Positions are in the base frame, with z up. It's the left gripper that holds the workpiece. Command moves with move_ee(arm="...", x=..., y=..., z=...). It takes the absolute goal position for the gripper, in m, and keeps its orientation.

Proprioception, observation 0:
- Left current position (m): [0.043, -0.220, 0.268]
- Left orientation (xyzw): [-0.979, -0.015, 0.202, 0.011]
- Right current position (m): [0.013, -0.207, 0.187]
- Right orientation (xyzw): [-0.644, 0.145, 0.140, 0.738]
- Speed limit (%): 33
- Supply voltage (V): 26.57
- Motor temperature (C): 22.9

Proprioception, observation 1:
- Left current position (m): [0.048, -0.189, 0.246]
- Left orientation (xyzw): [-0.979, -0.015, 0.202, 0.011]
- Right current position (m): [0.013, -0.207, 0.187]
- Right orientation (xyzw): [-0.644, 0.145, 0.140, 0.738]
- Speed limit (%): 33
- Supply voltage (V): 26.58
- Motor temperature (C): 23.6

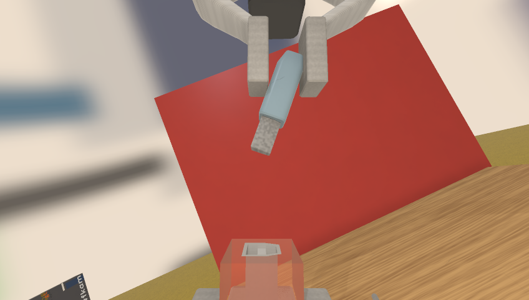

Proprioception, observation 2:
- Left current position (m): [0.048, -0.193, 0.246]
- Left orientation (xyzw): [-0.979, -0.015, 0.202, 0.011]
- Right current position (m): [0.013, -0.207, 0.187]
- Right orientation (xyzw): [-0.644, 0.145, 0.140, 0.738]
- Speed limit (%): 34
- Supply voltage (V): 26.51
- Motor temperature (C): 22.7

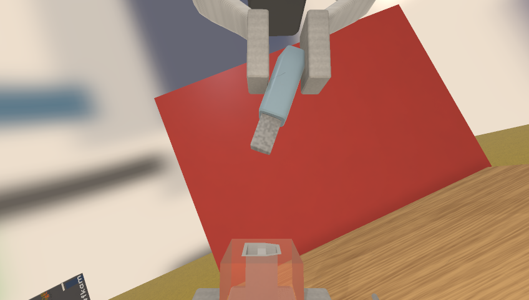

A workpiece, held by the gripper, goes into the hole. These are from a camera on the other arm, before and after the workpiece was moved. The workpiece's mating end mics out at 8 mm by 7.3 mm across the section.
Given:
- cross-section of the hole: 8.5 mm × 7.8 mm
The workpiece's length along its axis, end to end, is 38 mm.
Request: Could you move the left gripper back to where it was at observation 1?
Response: move_ee(arm="left", x=0.048, y=-0.189, z=0.246)
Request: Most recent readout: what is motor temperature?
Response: 22.7 C
